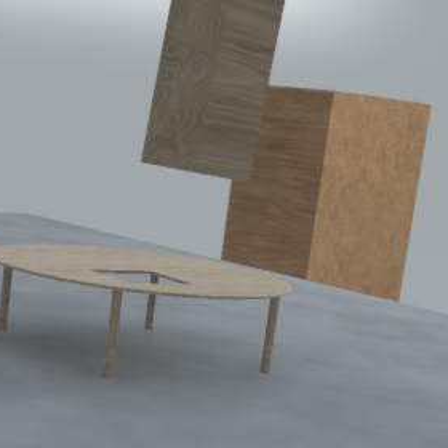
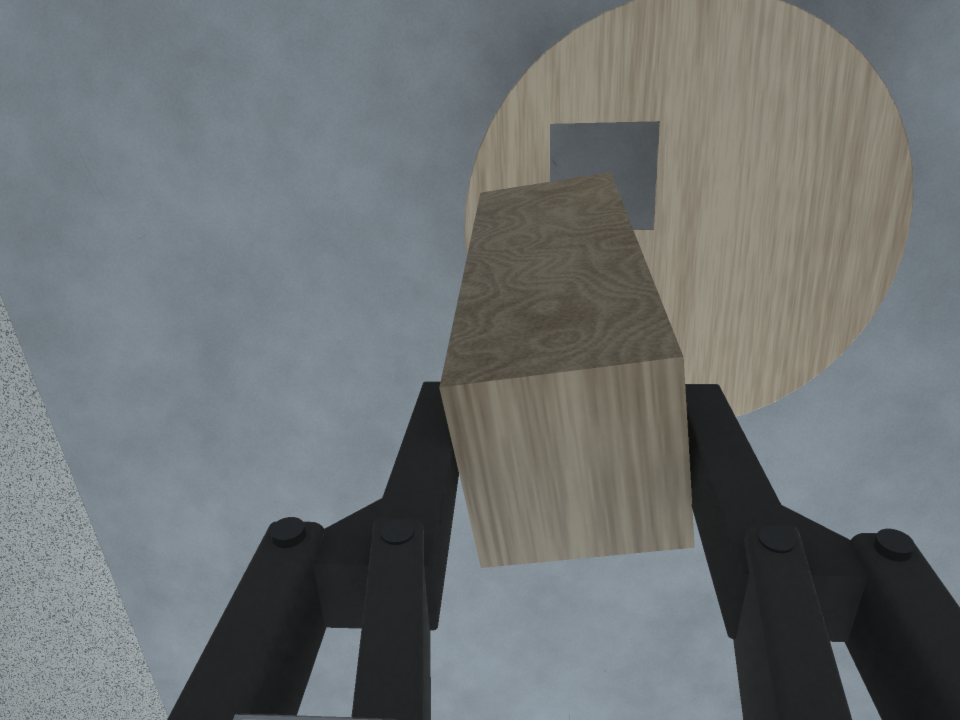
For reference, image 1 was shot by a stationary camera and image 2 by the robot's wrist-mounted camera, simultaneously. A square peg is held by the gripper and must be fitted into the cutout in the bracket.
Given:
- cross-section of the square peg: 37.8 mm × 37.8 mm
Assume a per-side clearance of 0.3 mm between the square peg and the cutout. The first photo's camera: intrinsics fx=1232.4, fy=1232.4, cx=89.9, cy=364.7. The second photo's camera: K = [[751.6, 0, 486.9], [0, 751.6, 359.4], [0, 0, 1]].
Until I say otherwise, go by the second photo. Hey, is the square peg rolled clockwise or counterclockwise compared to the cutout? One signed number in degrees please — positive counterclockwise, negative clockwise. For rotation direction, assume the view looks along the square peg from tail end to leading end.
7.8
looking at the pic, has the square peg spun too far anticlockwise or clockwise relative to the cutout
anticlockwise
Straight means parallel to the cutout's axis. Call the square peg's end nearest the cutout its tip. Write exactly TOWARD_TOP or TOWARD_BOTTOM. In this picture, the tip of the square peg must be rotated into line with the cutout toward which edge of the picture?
TOWARD_BOTTOM
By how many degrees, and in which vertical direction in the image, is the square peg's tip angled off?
5.0° up
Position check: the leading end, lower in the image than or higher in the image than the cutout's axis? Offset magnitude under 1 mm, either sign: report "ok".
lower
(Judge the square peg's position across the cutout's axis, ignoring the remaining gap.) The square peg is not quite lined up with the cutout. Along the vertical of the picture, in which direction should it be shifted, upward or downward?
Upward
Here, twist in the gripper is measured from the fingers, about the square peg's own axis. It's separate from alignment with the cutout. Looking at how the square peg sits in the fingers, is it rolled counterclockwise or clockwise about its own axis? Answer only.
counterclockwise
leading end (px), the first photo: [194, 172]
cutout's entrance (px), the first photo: [141, 276]
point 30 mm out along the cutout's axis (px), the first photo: [148, 217]
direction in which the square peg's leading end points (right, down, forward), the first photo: [-0.18, 0.97, 0.16]
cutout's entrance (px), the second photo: [603, 178]
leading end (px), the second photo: [553, 244]
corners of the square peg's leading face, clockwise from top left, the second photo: [480, 192], [610, 172], [622, 293], [501, 310]
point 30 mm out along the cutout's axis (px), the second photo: [611, 193]
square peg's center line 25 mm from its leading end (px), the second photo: [555, 274]
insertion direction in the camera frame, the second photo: [0.05, -0.39, 0.92]
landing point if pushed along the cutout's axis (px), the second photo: [549, 207]
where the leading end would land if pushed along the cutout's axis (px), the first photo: [180, 284]
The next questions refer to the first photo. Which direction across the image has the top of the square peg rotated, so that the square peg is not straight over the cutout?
Right
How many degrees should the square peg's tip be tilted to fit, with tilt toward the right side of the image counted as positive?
3.9°
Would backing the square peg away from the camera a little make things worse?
No
